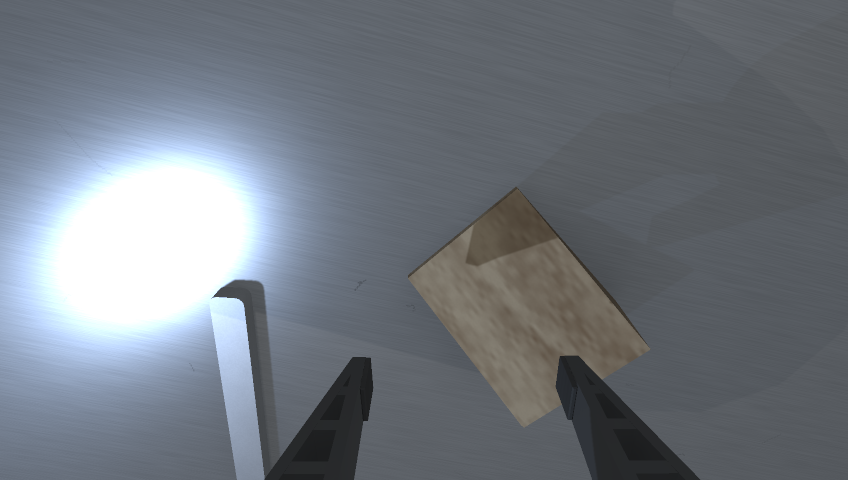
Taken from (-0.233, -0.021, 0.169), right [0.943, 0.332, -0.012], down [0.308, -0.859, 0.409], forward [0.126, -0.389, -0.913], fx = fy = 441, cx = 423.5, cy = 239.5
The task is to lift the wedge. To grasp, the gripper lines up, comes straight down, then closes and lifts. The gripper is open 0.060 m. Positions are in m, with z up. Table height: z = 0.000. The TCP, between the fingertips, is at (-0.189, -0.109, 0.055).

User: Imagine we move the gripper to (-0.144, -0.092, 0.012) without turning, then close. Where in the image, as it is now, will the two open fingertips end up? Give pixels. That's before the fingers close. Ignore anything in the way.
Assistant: (500, 300) and (646, 299)

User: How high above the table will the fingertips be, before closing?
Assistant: 0.012 m

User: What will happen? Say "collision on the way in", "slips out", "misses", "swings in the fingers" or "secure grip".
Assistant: collision on the way in
